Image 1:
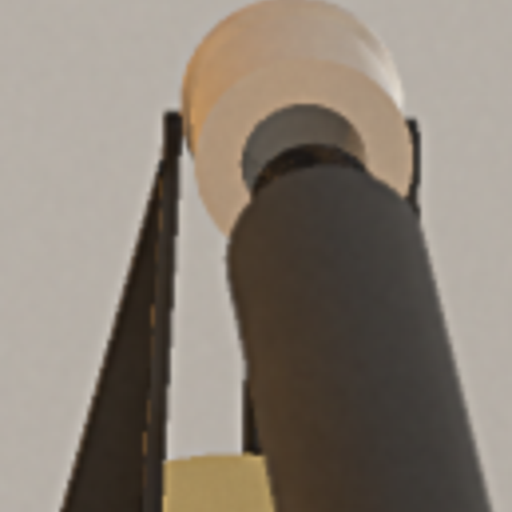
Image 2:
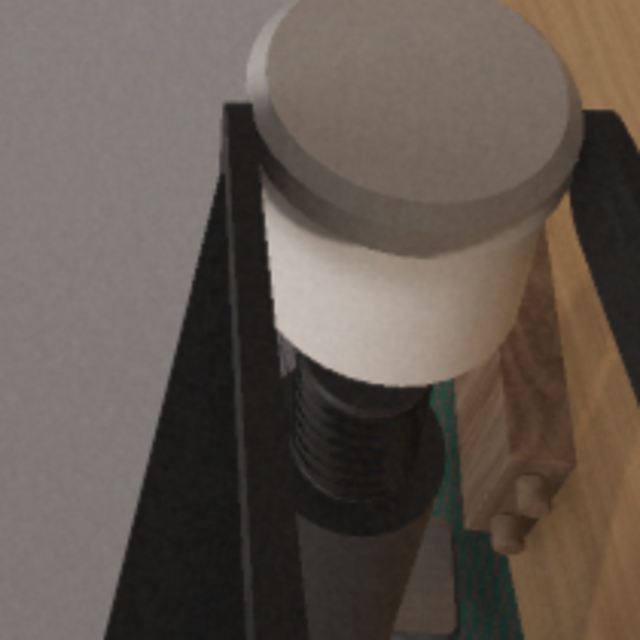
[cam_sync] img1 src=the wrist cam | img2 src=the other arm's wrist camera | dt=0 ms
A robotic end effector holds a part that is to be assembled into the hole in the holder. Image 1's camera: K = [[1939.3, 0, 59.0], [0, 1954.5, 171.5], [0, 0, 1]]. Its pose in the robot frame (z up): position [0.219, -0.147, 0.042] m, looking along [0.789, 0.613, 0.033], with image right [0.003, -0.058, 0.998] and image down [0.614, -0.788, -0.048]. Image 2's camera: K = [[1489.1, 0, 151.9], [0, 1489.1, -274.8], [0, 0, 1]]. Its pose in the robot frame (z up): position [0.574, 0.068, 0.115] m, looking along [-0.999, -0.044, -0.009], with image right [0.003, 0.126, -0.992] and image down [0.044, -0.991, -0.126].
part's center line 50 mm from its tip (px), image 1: (352, 380)
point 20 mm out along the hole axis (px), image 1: (316, 218)
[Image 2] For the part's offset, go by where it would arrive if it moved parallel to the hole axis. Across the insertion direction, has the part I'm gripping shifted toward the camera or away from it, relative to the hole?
It has shifted away from the camera.
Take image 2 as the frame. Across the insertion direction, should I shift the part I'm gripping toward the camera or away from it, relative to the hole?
I should shift it toward the camera.
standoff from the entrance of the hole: 19.7 mm
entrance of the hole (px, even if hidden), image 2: (383, 258)
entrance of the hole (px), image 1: (303, 163)
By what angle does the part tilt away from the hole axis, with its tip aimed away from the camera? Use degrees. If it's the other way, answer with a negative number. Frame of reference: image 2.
0
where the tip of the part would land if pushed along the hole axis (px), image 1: (300, 148)
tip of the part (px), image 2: (367, 349)
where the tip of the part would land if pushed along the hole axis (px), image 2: (386, 241)
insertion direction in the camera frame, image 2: [0.02, -0.82, -0.57]
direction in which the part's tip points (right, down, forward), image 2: [0.02, -0.82, -0.58]
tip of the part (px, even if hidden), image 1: (312, 201)
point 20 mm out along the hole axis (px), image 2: (363, 367)
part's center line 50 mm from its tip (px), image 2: (329, 565)
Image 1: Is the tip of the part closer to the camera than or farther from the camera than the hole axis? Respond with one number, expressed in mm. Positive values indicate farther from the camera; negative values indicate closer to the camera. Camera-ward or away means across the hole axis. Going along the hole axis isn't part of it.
-2.1
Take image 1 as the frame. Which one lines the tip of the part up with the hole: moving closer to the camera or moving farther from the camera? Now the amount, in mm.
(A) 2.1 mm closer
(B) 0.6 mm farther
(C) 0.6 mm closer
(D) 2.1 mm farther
D
